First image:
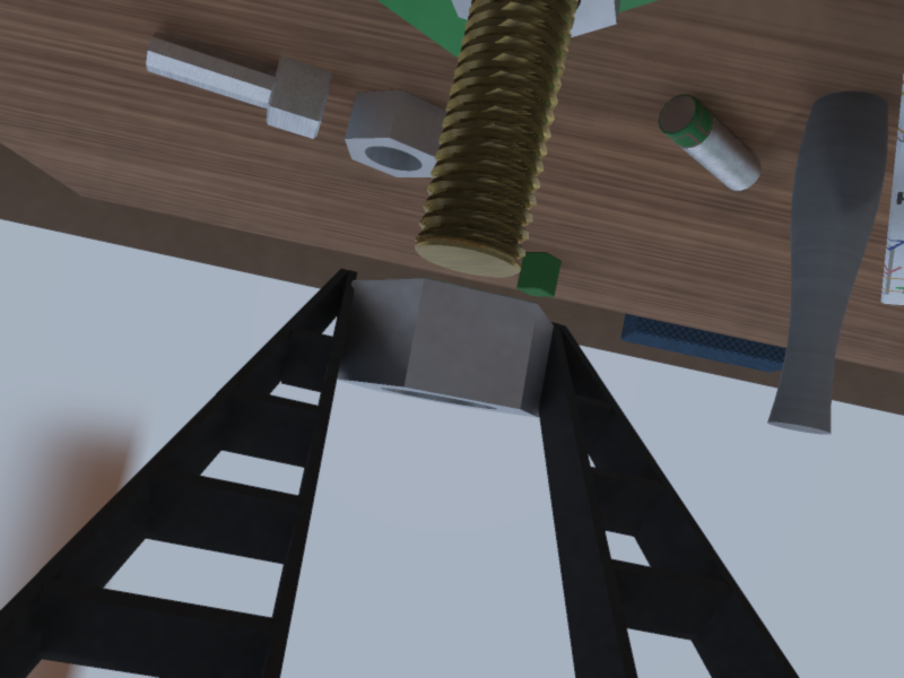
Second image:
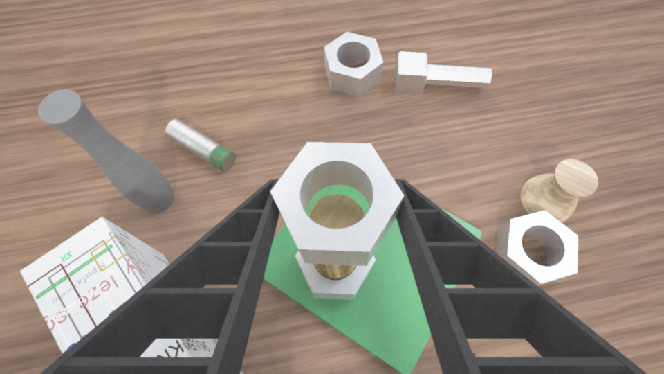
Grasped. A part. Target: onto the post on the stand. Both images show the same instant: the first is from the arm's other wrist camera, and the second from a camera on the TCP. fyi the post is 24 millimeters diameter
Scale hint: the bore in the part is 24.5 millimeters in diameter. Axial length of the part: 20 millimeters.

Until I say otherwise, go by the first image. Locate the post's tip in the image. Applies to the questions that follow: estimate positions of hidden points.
(466, 262)

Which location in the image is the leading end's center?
(456, 302)

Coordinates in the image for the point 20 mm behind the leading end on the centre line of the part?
(439, 396)

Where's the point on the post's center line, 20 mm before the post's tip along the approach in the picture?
(446, 353)

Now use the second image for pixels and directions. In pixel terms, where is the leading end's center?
(338, 214)

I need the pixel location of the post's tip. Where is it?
(336, 220)

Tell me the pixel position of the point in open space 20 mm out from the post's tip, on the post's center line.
(337, 201)

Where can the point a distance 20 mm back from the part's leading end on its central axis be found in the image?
(336, 193)

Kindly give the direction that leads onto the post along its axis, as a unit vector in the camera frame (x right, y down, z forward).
[0.00, 0.40, 0.92]

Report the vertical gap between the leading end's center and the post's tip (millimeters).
9 mm

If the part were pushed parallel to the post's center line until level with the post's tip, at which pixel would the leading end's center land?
(337, 222)

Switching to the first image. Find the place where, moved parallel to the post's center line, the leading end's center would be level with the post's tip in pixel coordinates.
(465, 260)

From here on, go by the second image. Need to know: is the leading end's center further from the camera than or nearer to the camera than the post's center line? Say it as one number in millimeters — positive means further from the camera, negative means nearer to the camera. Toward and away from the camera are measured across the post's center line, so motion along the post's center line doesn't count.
-1

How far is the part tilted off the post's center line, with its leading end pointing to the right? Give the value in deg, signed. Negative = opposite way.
2

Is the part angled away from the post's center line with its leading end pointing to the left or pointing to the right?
right

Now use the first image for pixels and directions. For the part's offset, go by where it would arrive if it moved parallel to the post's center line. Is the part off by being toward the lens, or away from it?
Toward the lens, 1 mm.

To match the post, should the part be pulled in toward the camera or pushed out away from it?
Pushed out
